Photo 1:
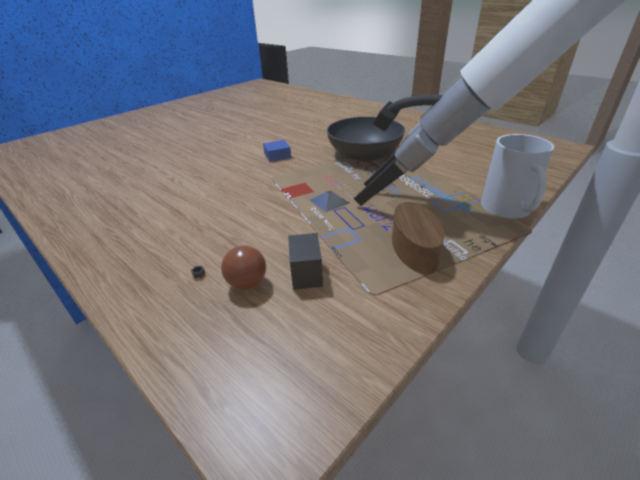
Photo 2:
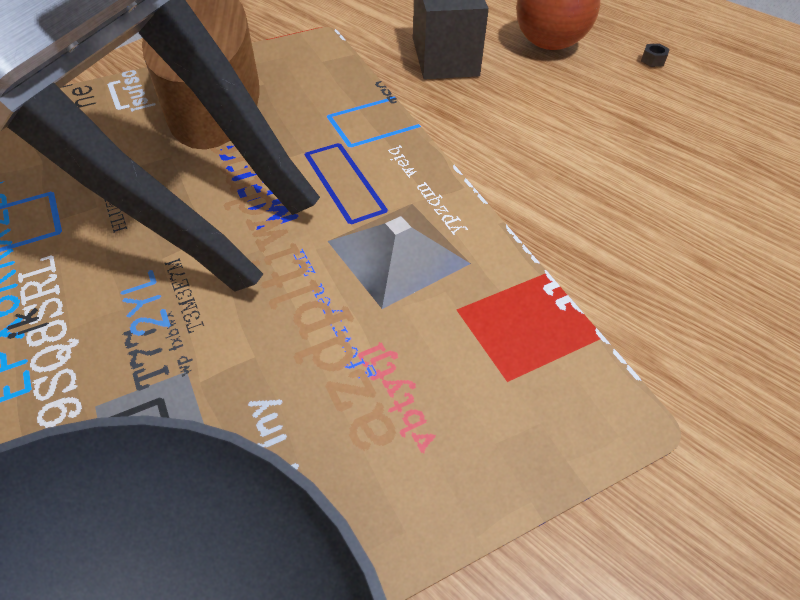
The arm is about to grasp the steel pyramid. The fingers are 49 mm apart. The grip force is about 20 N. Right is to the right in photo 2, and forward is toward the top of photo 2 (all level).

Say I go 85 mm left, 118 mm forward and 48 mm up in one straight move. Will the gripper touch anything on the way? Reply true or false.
true
